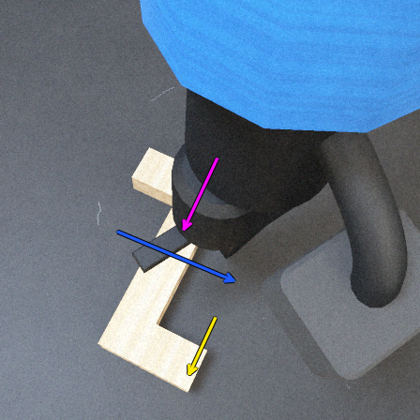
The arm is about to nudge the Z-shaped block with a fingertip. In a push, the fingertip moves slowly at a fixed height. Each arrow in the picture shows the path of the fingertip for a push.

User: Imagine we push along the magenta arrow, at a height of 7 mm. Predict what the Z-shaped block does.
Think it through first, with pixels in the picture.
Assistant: The push goes from [217, 158] to [184, 228].
In the picture, it goes mostly down.
The center of mass is at [167, 261].
The push's line passes through the center of mass.
Pushing down, through the center of mass, slides it with almost no turn.
Answer: It slides along with almost no turn.
